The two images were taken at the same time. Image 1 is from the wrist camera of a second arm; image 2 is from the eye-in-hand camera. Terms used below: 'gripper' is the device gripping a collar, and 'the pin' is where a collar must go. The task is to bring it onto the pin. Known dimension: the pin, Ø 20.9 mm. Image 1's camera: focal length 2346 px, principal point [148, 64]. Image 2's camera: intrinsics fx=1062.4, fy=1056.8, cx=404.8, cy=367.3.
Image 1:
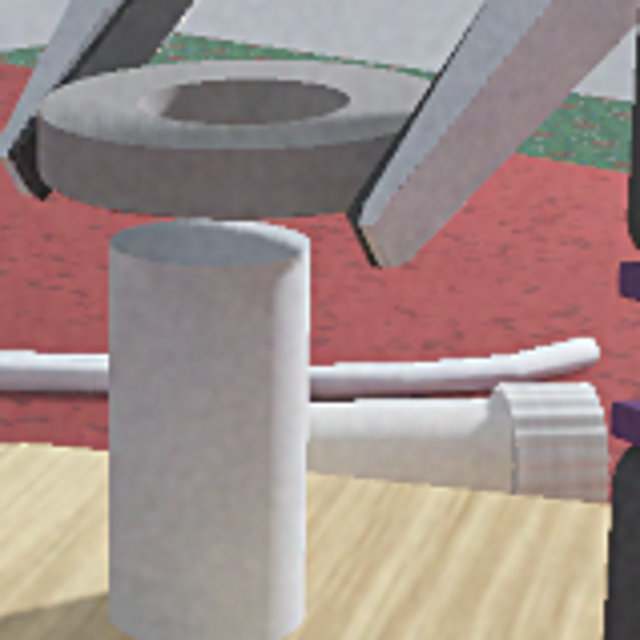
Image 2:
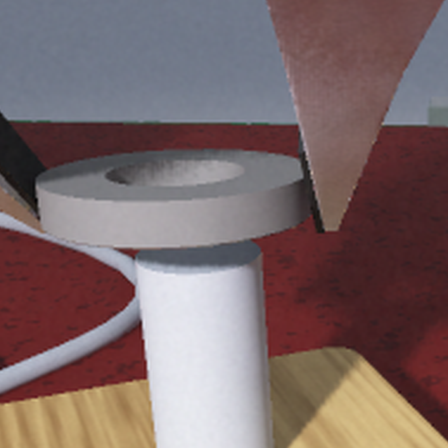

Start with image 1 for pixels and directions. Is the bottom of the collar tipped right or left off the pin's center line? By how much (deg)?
2° right

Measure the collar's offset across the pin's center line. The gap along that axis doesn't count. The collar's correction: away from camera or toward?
Toward the camera.

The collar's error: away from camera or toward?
Away from the camera.

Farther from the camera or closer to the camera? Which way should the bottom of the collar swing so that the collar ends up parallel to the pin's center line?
Closer
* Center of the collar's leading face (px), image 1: [245, 166]
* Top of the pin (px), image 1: [209, 241]
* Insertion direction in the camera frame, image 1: [-0.01, 0.99, 0.16]
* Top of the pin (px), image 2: [198, 253]
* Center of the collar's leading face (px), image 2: [179, 215]
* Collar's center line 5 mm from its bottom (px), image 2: [177, 184]
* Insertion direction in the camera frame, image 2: [0.00, 0.91, 0.42]
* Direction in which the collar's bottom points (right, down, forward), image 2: [0.01, 0.93, 0.37]
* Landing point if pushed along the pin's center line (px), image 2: [184, 260]
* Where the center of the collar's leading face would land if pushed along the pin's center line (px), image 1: [244, 238]
